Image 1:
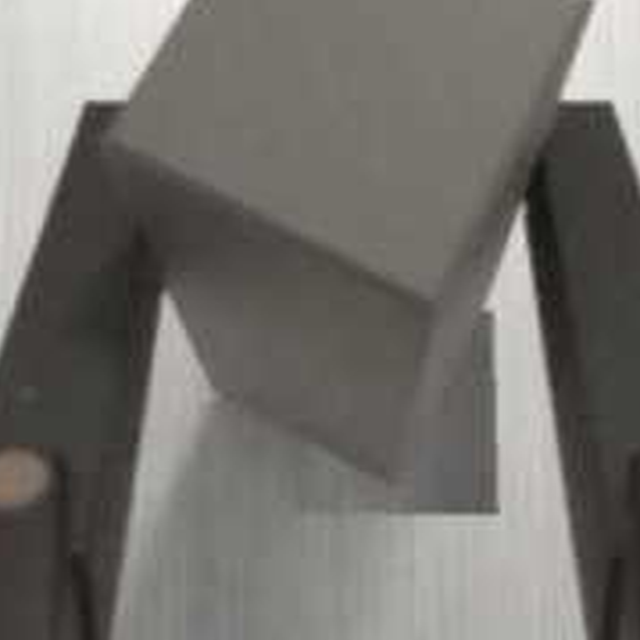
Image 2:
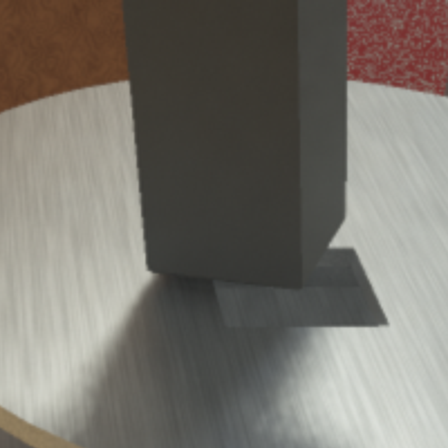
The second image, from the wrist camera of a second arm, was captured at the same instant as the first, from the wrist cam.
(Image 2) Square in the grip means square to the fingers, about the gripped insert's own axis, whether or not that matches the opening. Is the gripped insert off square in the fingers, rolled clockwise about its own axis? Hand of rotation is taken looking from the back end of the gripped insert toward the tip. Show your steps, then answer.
Across its tip, its midline runs from (180, 240) to (320, 255)
Square in the fingers, that would run from (176, 256) to (321, 239)
So it's rolled about 28° clockwise
=> yes

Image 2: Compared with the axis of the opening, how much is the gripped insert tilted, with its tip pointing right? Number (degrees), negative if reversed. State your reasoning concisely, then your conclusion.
Tip at (249, 247)
30 mm back along its center line: (241, 67)
If it were straight, that would be at (267, 68)
The difference has a component of 25.6 px left
At about 6.57 px/mm, that's 25.6 / 6.57 = 3.9 mm
Its back end leans asin(3.9 / 30) = 7° that way, so its tip points right
=> +7

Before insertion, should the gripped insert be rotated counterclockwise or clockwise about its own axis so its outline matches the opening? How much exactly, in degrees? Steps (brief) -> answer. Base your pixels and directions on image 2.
Across its tip, its midline runs from (180, 240) to (320, 255)
Matched to the opening, that would run from (176, 256) to (321, 239)
So it's rolled about 28° clockwise
=> counterclockwise, 28 degrees

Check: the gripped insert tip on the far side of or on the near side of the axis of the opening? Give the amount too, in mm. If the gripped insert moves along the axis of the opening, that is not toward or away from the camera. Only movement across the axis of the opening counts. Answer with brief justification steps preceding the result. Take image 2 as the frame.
Tip at (249, 247), opening at (293, 285)
Gap along the axis ≈ 3.1 mm
Pushed straight in, it lands at (247, 264)
Its miss has a component of 15.8 px to the far side
Scale that way ≈ 2.89 px/mm
Offset = 15.8 / 2.89 = 5.5 mm
=> far side, 5.5 mm

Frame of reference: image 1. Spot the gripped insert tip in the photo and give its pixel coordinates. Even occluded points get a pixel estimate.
(350, 348)

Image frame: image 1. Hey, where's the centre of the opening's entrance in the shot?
(397, 408)

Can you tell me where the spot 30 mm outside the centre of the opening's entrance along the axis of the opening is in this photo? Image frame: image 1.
(438, 376)

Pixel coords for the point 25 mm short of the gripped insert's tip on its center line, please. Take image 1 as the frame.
(350, 306)

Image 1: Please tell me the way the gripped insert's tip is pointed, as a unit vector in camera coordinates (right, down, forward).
[0.00, 0.38, 0.93]

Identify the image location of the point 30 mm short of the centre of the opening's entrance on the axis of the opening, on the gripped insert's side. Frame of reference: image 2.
(315, 107)

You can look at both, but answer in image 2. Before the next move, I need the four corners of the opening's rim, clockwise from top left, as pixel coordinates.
(203, 247), (354, 247), (390, 326), (226, 327)

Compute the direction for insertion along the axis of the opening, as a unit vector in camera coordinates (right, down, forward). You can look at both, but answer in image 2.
[-0.08, 0.78, 0.63]

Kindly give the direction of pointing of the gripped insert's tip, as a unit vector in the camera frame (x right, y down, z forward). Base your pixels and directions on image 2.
[0.05, 0.79, 0.61]

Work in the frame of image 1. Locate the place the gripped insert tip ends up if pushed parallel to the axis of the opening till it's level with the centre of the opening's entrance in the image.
(347, 351)

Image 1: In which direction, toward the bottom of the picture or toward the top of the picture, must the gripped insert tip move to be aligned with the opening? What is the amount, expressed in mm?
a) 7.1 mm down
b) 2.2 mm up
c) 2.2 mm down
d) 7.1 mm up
a
